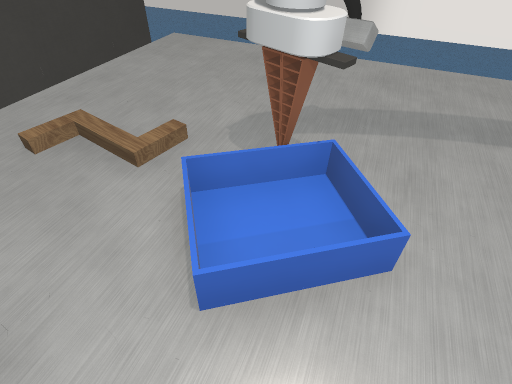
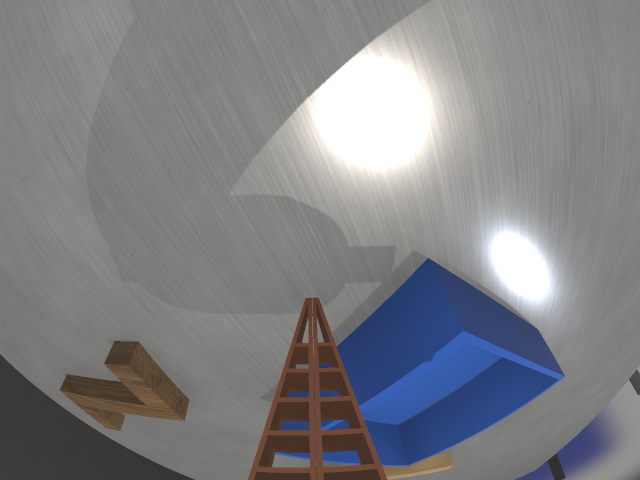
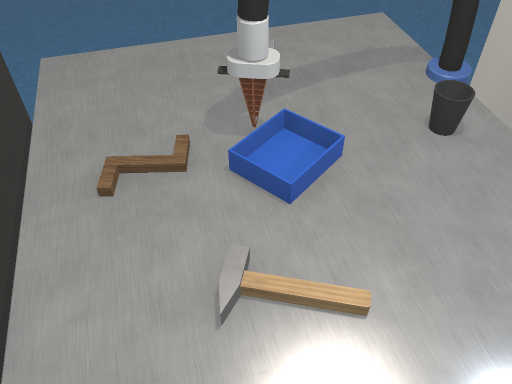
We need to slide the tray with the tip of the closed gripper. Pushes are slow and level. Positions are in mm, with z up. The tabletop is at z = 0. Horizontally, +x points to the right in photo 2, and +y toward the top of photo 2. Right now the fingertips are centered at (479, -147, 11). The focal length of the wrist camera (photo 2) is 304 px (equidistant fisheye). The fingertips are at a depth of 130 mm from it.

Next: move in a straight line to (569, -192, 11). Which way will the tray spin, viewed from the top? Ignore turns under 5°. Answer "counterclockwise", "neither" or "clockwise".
clockwise
